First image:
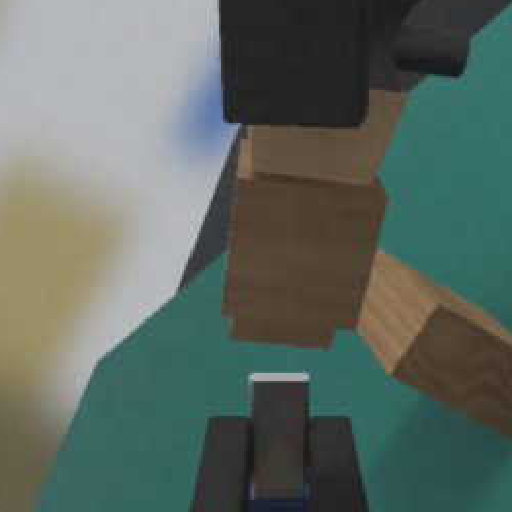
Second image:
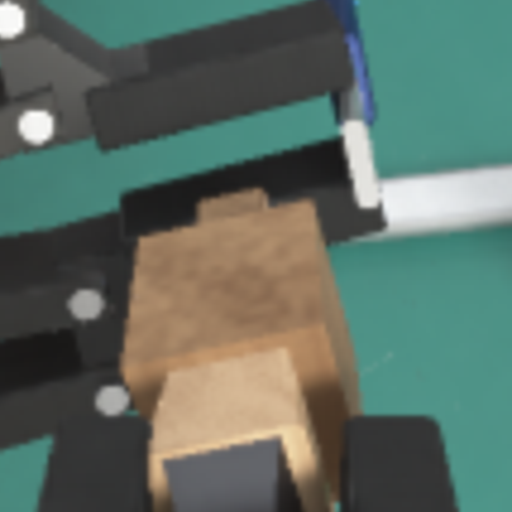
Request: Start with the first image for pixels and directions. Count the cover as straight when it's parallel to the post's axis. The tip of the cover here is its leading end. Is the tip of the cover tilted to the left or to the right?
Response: The tip is tilted to the left.
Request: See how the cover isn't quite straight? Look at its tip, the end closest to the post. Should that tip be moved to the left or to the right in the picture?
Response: Right
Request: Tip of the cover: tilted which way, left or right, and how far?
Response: 8° to the left
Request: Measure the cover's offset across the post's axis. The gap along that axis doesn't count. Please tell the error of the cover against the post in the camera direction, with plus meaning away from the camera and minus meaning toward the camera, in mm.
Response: -15.0 mm
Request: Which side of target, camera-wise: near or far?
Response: Near.
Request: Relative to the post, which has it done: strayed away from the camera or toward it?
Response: toward
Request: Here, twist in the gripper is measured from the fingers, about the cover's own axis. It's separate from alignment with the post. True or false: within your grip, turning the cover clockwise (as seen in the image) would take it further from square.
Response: False
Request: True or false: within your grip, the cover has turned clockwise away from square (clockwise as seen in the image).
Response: False
